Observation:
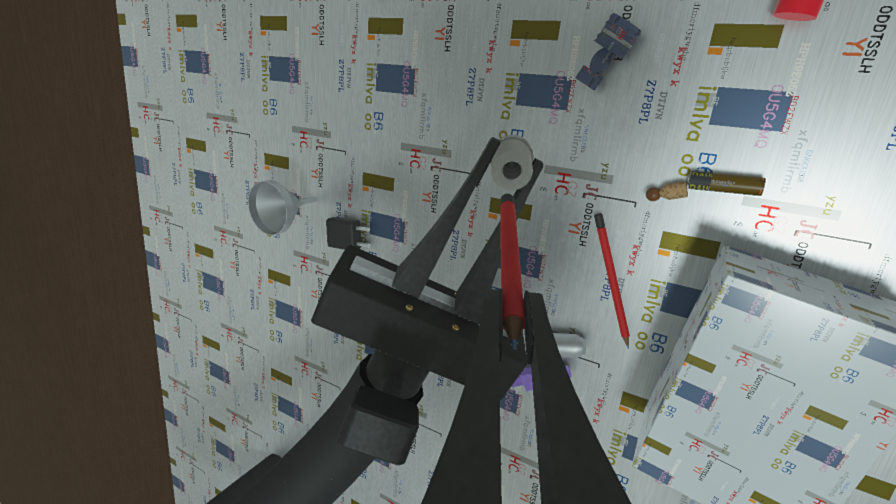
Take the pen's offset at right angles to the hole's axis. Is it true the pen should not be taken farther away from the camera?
Yes
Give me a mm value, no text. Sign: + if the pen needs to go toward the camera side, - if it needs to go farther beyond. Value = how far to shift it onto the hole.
6.0
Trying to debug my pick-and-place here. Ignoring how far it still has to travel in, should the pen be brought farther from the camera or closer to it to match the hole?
Closer
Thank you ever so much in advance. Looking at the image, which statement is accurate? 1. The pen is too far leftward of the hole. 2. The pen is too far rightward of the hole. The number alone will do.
1
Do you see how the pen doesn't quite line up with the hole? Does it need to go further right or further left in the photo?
It needs to go further right.
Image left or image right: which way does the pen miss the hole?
Image left
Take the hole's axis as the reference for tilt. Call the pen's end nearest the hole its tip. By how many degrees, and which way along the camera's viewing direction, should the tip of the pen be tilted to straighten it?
5° toward the camera
